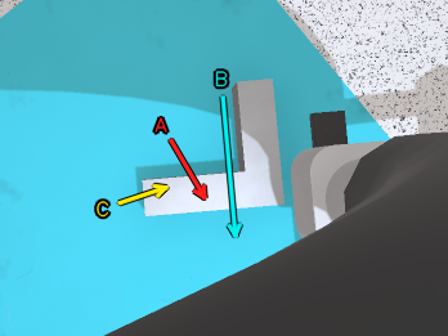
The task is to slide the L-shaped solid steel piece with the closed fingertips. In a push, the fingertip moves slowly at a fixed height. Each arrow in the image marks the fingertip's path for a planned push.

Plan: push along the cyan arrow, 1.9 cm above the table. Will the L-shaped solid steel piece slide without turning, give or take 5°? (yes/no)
yes

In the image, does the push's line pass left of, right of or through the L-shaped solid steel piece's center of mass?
Through it

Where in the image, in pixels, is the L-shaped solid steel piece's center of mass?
[228, 165]

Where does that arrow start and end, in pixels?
From [222, 97] to [235, 235]
